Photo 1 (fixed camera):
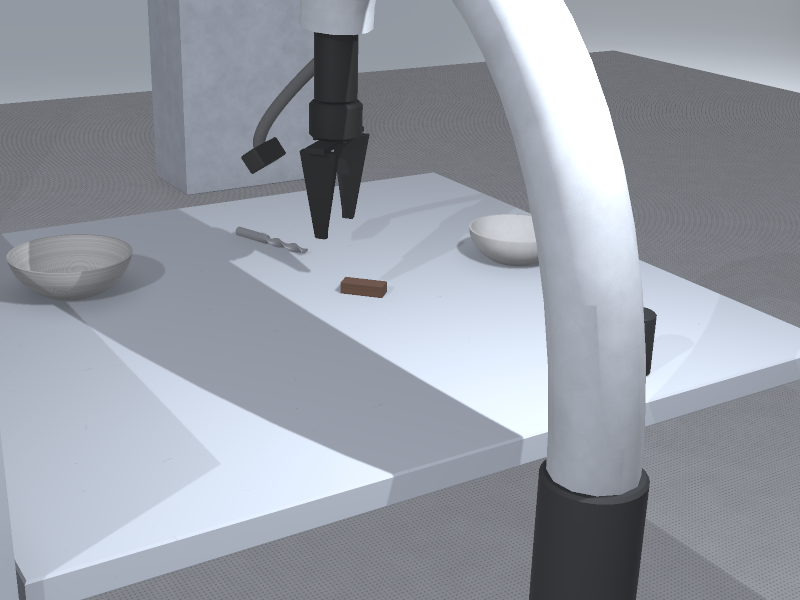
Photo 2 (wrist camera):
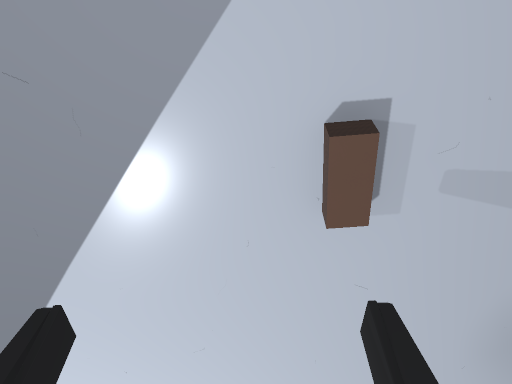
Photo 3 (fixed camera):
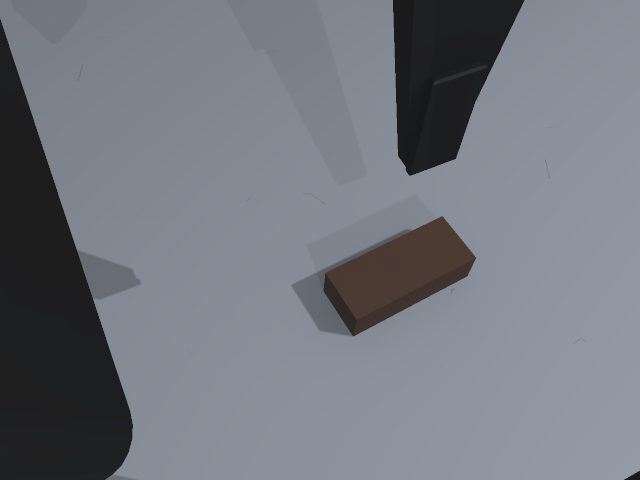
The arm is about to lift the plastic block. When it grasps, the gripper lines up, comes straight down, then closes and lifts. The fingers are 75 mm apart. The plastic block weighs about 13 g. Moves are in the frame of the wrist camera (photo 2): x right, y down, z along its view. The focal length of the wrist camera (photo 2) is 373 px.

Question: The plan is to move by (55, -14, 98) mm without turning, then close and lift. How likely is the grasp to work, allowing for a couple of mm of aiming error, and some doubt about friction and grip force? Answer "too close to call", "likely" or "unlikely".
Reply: too close to call

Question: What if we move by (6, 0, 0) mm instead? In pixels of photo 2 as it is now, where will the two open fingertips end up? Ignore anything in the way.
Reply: (95, 320) and (388, 315)

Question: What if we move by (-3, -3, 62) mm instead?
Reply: (136, 262) and (315, 259)
